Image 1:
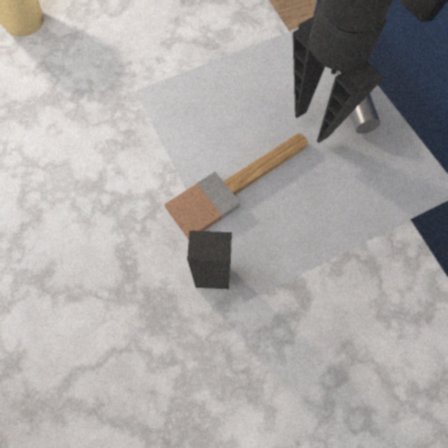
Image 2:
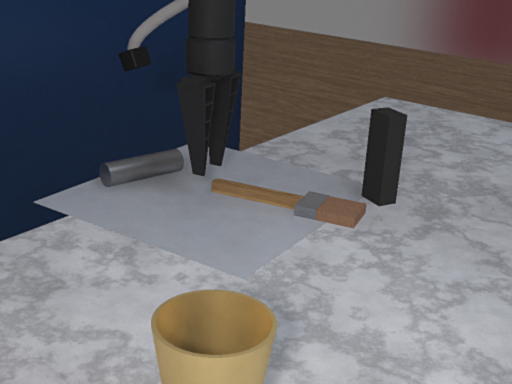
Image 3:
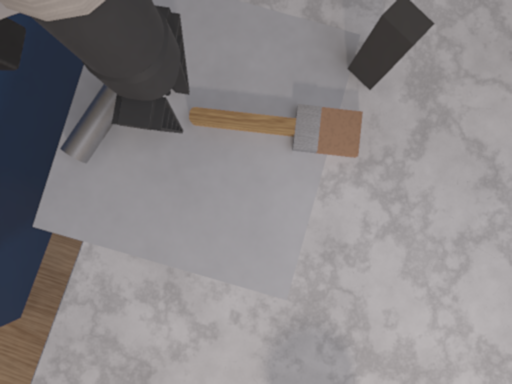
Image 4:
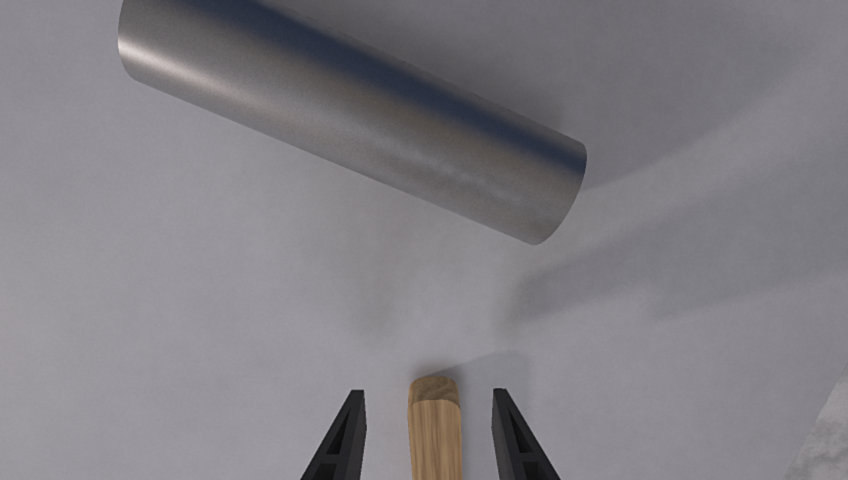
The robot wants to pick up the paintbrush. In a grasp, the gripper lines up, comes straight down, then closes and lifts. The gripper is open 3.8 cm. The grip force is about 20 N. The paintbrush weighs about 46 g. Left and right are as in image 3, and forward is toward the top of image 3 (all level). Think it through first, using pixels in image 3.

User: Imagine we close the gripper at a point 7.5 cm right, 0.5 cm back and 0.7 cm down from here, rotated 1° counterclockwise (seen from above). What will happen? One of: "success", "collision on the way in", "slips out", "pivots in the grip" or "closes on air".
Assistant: Open fingertips: [248, 135] and [253, 100]
Their height above the table: 1.8 cm
Way in: clear.
Between the pads: nothing. They close 0.6 cm short of it.
Answer: closes on air
